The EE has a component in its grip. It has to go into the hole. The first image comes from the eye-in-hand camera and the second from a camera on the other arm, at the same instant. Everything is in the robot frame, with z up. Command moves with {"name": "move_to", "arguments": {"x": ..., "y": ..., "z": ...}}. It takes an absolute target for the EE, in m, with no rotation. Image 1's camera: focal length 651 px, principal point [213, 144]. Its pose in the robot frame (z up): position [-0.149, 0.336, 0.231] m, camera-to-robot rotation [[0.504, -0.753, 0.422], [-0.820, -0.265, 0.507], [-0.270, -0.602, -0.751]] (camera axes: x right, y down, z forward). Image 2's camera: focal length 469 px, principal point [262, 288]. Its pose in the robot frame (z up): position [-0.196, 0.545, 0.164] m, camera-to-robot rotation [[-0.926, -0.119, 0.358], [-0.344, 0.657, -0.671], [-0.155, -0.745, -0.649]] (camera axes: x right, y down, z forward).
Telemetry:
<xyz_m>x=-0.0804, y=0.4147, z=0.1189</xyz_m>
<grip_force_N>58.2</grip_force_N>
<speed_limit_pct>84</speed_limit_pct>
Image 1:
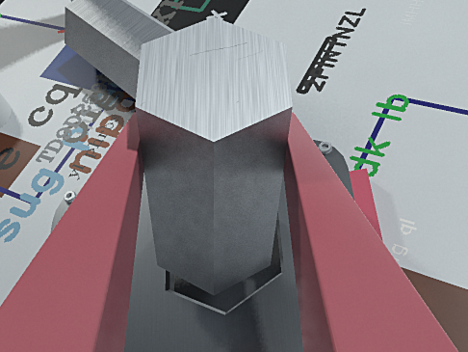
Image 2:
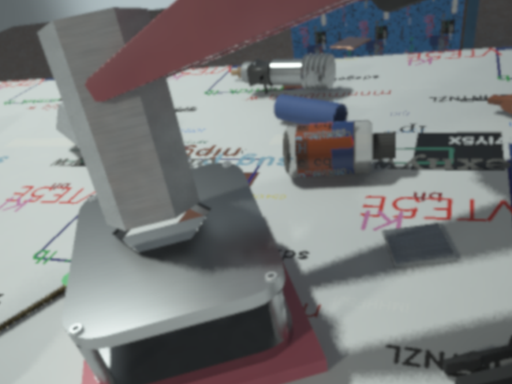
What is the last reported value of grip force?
58.2 N
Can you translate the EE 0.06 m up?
{"name": "move_to", "arguments": {"x": -0.0804, "y": 0.4147, "z": 0.1789}}
